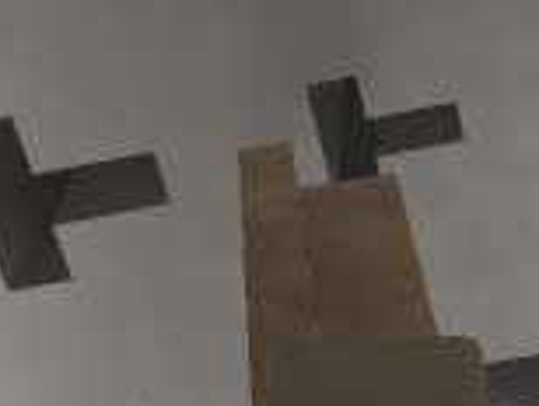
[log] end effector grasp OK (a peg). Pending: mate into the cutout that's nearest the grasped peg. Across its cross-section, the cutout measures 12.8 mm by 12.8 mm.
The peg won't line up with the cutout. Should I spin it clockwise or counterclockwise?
Spin it 5.2° counterclockwise.
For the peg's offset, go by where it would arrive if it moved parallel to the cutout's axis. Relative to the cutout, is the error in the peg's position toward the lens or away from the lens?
Away from the lens
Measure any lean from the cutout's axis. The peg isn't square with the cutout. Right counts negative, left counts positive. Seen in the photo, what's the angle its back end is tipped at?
-6.1°
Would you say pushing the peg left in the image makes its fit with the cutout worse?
Yes
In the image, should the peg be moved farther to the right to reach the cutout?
Yes
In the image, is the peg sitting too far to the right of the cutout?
No
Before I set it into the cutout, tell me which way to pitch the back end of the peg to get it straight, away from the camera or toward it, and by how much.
Away from the camera by 1.8°
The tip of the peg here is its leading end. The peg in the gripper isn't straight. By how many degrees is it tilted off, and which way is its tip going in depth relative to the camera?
1.8°, tip away from the camera
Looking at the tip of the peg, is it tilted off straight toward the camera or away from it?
Away
